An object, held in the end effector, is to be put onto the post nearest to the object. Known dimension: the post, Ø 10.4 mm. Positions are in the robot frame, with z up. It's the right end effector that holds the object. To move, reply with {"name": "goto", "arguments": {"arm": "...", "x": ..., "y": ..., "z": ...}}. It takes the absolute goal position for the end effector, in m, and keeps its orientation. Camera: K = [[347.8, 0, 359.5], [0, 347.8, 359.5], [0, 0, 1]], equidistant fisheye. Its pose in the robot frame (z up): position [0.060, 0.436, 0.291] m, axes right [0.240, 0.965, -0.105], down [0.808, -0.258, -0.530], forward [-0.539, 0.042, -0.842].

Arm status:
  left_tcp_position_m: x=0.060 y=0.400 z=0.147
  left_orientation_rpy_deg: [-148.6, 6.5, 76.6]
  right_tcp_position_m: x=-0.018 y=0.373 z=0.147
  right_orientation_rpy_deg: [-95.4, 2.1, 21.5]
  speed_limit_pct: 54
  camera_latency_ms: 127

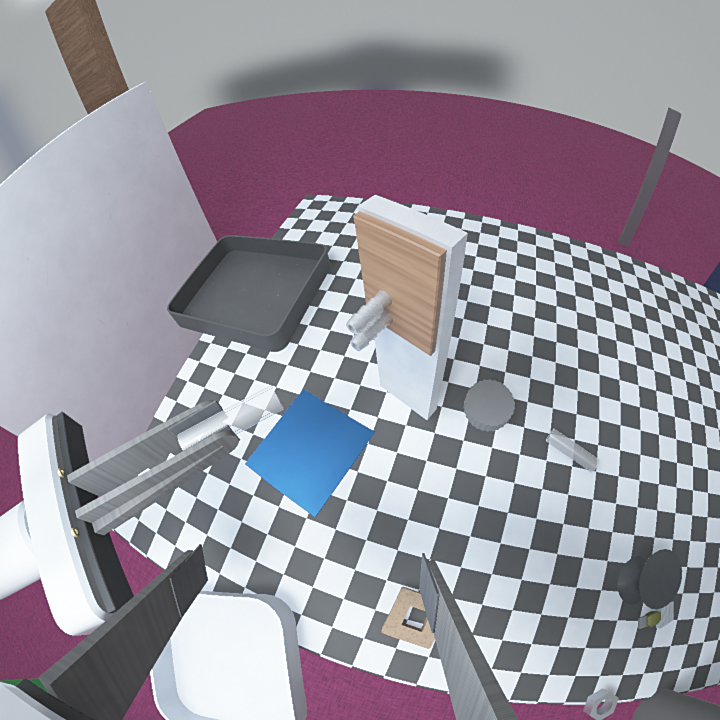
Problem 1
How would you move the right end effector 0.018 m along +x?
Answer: {"name": "goto", "arguments": {"arm": "right", "x": 0.000, "y": 0.373, "z": 0.147}}
